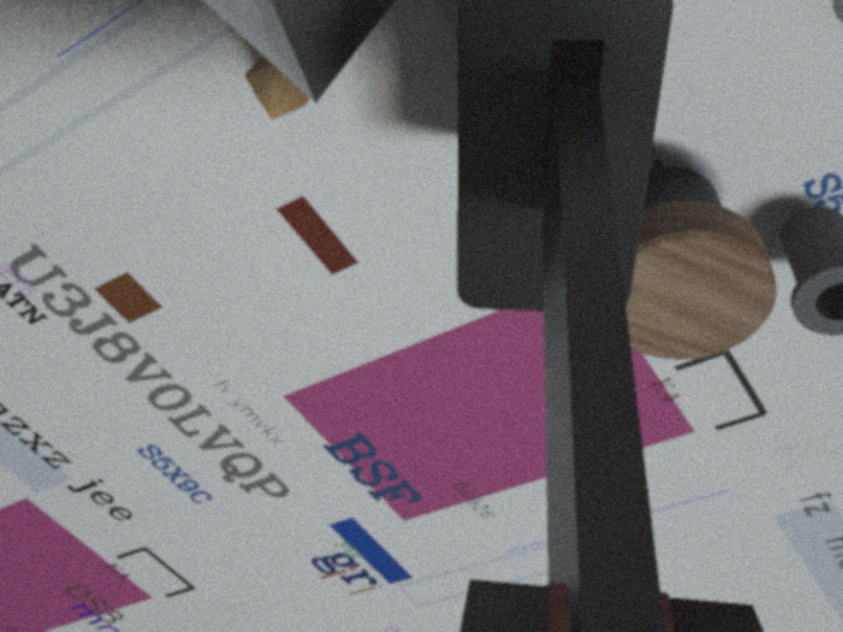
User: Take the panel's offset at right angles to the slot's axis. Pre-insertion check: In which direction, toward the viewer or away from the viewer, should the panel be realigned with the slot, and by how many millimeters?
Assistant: Toward the viewer, 4.8 mm

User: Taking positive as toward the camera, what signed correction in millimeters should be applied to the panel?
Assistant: +4.8 mm

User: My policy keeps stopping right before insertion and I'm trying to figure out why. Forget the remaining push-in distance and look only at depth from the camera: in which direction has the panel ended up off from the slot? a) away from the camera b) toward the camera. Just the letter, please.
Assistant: a

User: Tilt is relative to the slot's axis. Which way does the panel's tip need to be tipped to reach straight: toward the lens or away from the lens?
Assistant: Toward the lens, by 2°.

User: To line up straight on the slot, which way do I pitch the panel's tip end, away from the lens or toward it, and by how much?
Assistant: Toward the lens, 2°

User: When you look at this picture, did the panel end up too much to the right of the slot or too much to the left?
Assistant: left
